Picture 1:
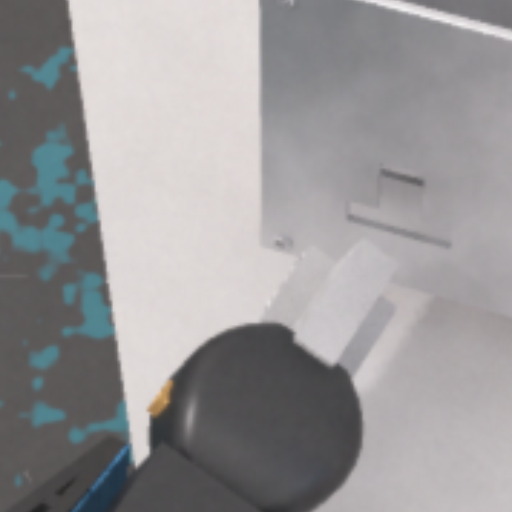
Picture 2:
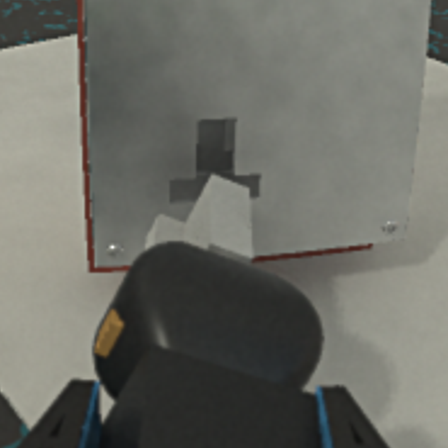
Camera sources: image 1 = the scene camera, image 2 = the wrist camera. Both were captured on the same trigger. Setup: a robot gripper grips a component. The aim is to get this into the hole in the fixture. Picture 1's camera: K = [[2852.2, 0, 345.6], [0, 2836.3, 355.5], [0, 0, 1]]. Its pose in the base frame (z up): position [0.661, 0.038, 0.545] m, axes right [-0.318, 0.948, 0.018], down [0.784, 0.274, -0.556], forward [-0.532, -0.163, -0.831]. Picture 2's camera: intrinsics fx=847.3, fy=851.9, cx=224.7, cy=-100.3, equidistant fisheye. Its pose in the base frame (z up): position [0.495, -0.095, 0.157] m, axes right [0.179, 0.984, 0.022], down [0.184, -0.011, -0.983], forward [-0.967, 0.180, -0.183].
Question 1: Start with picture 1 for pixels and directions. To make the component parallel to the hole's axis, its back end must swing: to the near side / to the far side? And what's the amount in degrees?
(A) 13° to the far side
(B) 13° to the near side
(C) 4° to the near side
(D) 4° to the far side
C
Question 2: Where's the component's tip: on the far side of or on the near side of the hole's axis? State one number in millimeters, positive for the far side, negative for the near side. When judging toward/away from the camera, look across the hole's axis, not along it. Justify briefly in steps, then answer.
Picture 1: leading end at (362, 268), hole at (400, 202)
Picture 2: leading end at (210, 215), hole at (216, 161)
Let g be the gap along the axis, d the offset away from picture 1's camera, and s the offset to the right in picture 1
s ≈ -2.1 mm
In picture 1 it looks 16.3 mm out along the axis: 0.81 g + 0.58 d = 16.3
In picture 2 it looks -5.9 mm across the axis (right is positive): -0.5 d + 0.87 s = -5.9
Solving: g = 14.3 mm, d = 8.1 mm
Final answer: 8.1
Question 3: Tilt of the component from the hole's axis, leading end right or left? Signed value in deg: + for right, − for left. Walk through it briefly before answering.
Leading end at (362, 268)
50 mm back along its center line: (246, 443)
If it were straight, that would be at (285, 453)
The difference has a component of 39.9 px left
At about 4.83 px/mm, that's 39.9 / 4.83 = 8.3 mm
Its back end leans asin(8.3 / 50) = 10° that way, so its leading end points right
Final answer: 10
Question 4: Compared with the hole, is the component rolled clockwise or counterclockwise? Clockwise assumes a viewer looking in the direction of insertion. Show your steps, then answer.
Across its leading end, its midline runs from (320, 237) to (404, 298)
Matched to the hole, that would run from (316, 247) to (408, 289)
So it's rolled about 23° clockwise
Final answer: Clockwise
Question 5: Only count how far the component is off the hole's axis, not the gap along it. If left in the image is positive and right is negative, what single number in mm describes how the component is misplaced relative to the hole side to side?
+2.1 mm
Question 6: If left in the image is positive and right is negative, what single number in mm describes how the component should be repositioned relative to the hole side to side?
-2.1 mm
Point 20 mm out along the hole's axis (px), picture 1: (371, 273)
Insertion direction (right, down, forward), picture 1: [0.32, -0.78, 0.53]
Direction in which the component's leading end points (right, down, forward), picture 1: [0.48, -0.75, 0.46]
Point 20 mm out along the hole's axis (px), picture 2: (230, 200)
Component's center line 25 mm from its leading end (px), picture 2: (208, 278)
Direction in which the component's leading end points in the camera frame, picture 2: [0.00, -0.22, 0.97]
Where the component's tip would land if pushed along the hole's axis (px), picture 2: (201, 187)
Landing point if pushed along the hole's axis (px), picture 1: (382, 218)
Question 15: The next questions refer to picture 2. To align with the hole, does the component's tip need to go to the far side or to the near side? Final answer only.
Near side
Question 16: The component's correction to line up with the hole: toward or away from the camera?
Toward
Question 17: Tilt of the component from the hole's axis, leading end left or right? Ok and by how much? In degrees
10° right
